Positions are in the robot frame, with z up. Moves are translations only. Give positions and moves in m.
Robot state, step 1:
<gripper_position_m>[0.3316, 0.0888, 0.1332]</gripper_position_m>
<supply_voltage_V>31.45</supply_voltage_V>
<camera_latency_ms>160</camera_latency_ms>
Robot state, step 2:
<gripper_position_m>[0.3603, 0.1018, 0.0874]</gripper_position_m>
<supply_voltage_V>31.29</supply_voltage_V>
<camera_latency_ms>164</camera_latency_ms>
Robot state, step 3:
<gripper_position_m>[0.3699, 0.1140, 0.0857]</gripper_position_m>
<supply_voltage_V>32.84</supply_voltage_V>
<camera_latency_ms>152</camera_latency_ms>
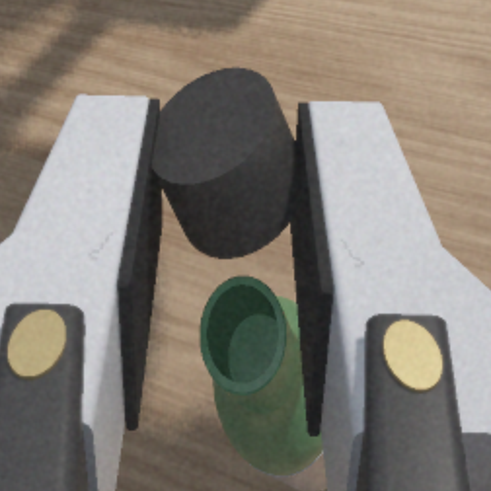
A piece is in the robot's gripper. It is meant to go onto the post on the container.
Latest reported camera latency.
152 ms

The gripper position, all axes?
[0.3699, 0.1140, 0.0857]

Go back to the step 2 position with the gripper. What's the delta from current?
[-0.0096, -0.0122, 0.0017]
